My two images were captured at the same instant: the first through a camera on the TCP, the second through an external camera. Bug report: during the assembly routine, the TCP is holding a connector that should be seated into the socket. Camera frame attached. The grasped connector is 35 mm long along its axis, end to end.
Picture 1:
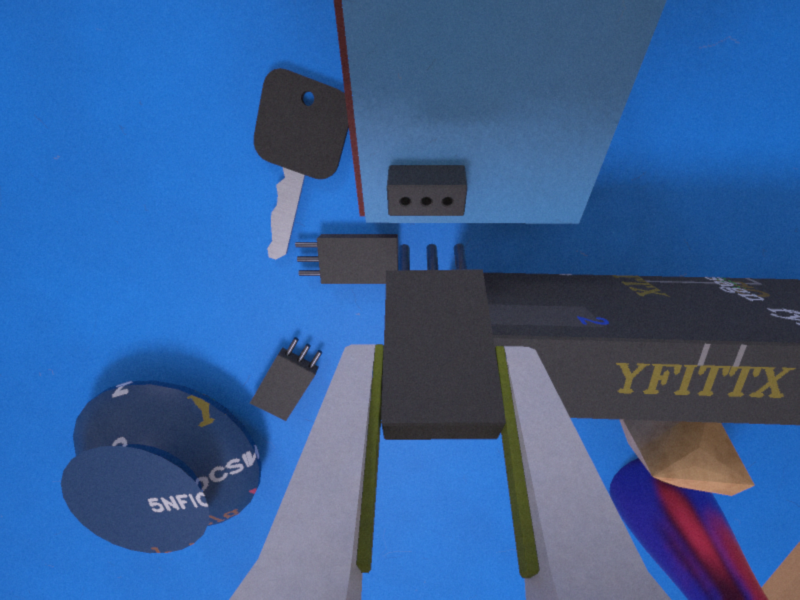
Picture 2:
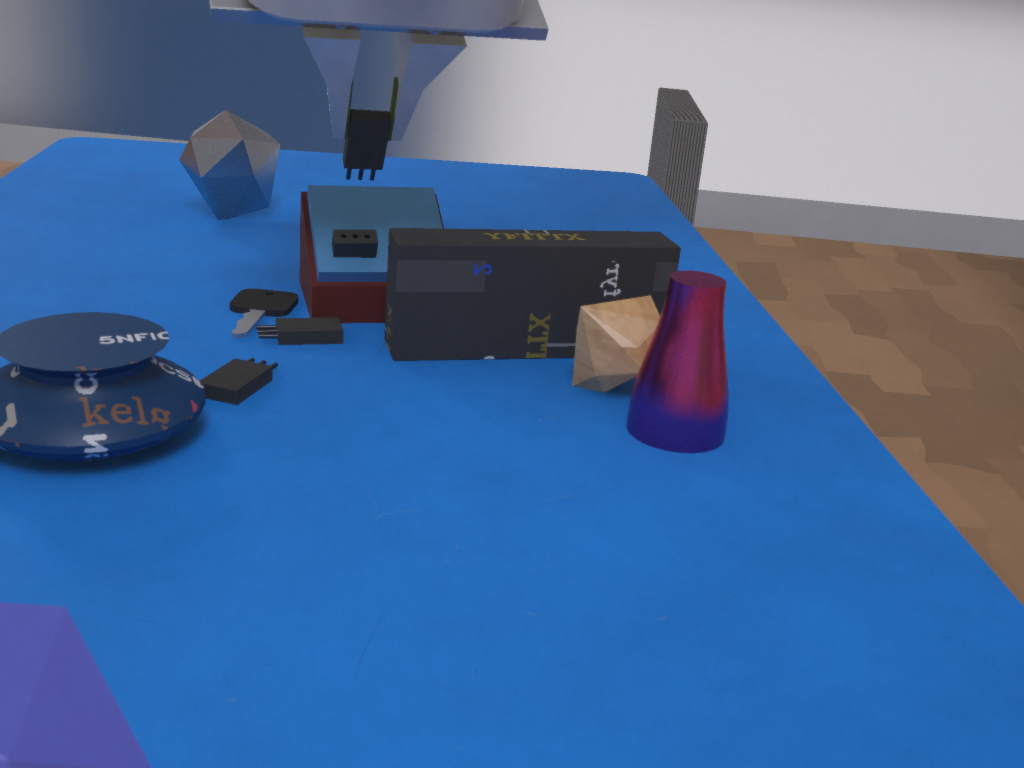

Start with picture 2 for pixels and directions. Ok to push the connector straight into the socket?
No. Tilt the connector's rear end 2° to the left and 3° further from the camera, pivoting on its leading end. Move the connector 0.0010 m to the right and 0.0081 m nearer to the camera. Then slide it straight in.
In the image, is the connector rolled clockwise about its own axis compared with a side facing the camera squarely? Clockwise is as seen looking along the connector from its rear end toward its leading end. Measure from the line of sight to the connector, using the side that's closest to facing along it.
no
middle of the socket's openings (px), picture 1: (426, 202)
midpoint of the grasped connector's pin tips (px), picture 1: (431, 247)
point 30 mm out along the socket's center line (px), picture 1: (427, 294)
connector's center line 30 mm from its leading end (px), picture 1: (440, 398)
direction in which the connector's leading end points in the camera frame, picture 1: [0.00, -0.81, 0.59]
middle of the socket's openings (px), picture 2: (355, 235)
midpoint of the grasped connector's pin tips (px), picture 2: (360, 178)
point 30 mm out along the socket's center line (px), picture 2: (362, 182)
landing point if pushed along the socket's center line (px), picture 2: (354, 223)
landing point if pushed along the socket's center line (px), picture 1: (429, 172)
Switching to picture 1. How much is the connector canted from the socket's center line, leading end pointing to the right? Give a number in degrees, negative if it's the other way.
-1
